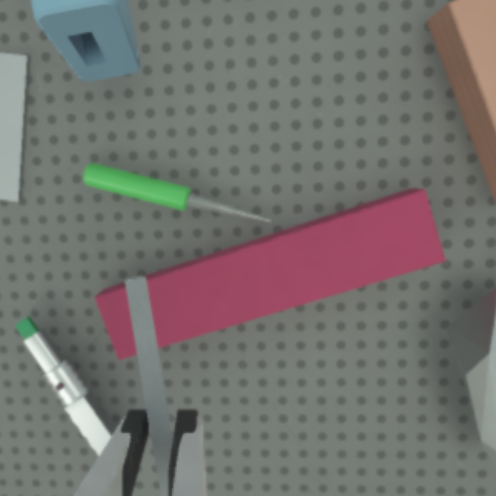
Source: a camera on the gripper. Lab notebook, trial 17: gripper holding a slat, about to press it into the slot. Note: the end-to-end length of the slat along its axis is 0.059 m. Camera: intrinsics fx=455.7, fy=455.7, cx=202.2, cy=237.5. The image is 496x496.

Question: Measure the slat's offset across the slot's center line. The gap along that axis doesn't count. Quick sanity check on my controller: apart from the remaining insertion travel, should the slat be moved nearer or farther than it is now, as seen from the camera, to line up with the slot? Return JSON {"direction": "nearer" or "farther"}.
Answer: {"direction": "farther"}

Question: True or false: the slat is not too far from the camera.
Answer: True

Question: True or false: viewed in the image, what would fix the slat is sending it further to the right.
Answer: False

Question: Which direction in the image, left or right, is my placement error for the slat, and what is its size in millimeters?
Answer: Right, 1 mm

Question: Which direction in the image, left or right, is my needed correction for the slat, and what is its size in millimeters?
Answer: Left, 1 mm

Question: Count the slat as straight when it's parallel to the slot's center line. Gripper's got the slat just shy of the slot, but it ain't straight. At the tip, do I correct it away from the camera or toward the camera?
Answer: Toward

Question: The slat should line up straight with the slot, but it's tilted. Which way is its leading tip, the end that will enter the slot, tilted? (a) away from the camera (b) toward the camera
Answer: a

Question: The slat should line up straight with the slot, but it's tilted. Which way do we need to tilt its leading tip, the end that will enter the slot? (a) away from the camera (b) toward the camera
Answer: b
